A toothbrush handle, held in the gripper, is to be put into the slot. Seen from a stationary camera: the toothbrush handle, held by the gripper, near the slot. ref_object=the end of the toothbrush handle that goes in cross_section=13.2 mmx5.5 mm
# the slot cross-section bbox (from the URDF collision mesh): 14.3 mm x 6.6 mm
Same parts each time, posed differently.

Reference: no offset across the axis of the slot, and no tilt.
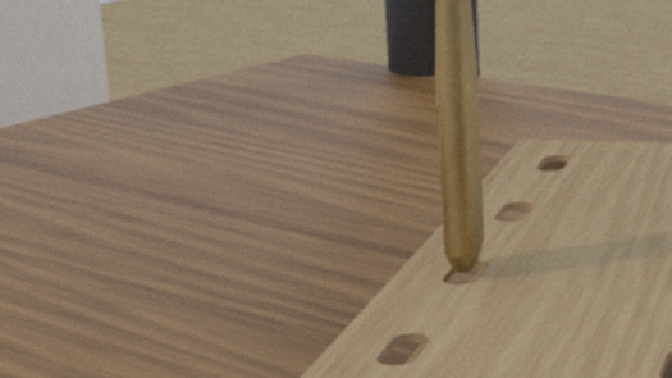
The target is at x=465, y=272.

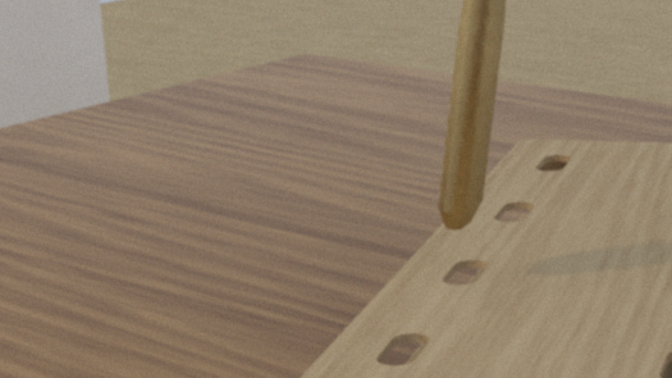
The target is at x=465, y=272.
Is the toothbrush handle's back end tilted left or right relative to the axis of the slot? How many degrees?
8.9° right

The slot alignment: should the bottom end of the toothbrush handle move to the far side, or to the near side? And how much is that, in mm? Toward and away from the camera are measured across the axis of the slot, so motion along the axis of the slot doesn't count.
3.3 mm to the far side

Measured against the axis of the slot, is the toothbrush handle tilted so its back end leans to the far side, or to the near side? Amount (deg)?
2.2° to the near side

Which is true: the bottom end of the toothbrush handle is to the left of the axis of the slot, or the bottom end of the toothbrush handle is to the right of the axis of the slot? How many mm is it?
1.0 mm left

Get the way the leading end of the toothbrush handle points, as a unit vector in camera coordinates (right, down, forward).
[-0.12, 0.95, 0.28]

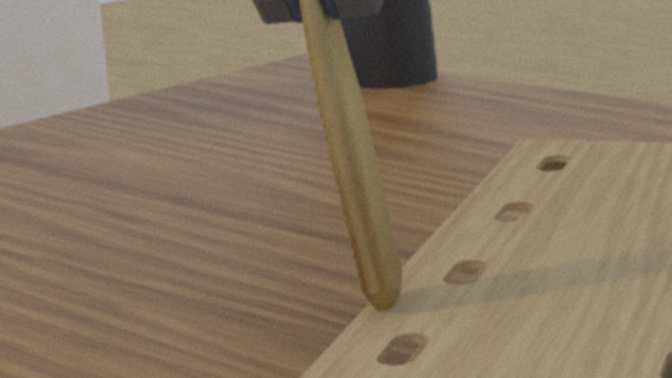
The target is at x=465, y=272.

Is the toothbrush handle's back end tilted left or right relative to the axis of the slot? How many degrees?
9.7° left

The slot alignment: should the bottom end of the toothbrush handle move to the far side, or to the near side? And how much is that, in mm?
15.8 mm to the far side

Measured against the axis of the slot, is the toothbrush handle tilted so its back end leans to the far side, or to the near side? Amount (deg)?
3.5° to the far side

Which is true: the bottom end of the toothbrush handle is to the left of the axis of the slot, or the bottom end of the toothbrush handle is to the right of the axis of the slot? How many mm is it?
14.5 mm left

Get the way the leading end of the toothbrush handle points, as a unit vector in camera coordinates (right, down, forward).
[0.21, 0.96, 0.20]

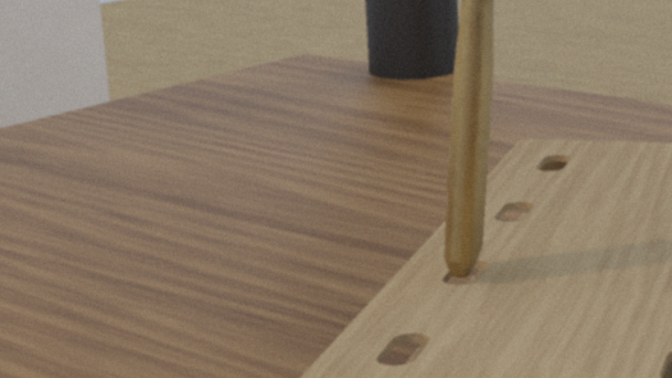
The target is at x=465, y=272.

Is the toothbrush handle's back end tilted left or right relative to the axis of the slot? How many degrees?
5.5° right

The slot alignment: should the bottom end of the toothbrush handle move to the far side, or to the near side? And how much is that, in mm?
2.7 mm to the far side

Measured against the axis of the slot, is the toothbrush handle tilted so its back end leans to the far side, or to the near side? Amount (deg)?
1.3° to the near side

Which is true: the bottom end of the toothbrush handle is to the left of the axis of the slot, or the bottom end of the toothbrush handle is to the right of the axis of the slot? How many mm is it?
0.6 mm left

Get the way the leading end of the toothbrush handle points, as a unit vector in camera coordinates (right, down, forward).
[-0.06, 0.96, 0.27]

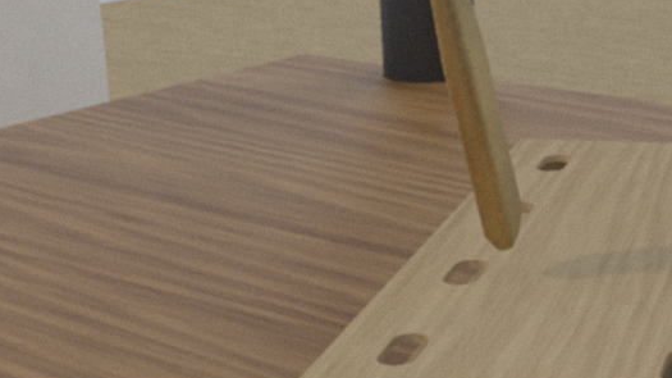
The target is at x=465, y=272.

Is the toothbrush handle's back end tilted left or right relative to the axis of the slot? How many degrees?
10.1° left

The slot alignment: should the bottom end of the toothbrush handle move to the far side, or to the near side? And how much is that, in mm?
3.0 mm to the far side

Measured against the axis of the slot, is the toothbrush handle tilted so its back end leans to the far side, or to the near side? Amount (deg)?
10.5° to the near side

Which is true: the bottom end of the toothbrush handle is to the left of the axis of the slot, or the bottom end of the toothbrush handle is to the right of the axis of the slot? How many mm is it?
8.2 mm right

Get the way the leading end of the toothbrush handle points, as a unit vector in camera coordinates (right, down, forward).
[0.21, 0.88, 0.42]

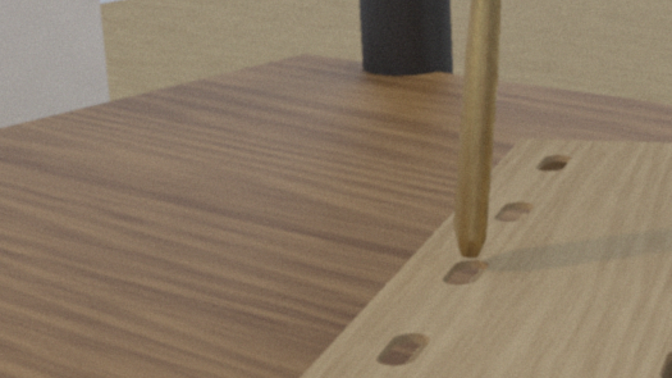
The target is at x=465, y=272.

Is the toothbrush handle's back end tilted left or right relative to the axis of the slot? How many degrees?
6.4° right

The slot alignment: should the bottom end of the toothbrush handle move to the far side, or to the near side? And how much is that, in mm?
2.2 mm to the near side

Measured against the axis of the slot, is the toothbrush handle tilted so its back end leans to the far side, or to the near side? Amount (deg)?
2.8° to the far side

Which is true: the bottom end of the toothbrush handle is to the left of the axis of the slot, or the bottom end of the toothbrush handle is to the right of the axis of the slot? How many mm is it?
0.7 mm right

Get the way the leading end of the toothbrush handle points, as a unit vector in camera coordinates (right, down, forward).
[-0.07, 0.98, 0.20]

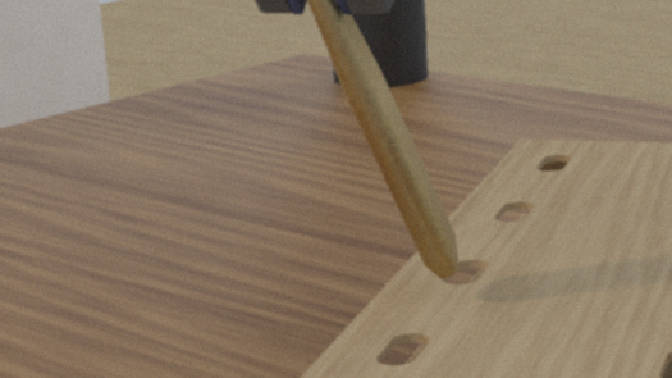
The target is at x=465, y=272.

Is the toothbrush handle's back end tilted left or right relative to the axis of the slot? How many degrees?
20.3° left

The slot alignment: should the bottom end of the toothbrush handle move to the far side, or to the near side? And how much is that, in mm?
13.4 mm to the far side

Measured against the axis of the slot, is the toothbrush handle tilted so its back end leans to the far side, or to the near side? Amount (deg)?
5.7° to the near side

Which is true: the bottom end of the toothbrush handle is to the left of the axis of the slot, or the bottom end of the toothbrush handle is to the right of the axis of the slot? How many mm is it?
3.0 mm left

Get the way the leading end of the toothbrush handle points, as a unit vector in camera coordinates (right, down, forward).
[0.38, 0.86, 0.34]

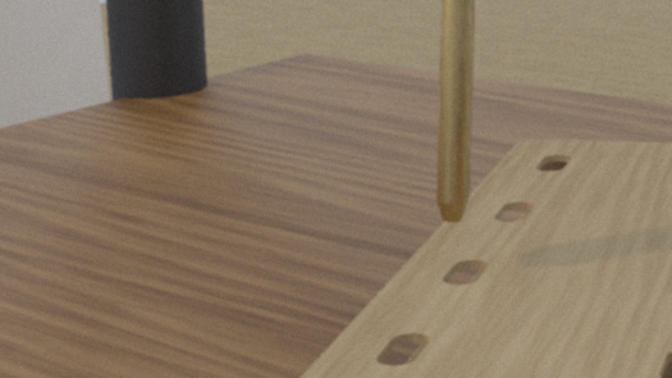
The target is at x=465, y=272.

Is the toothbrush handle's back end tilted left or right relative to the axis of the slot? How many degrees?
4.2° right

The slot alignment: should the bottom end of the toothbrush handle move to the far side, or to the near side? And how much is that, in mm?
1.2 mm to the near side

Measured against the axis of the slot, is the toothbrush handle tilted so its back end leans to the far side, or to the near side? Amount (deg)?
7.2° to the far side

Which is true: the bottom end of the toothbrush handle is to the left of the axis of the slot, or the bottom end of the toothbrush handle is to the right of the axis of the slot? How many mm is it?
2.0 mm left

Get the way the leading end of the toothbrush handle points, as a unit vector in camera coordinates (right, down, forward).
[-0.03, 0.99, 0.13]
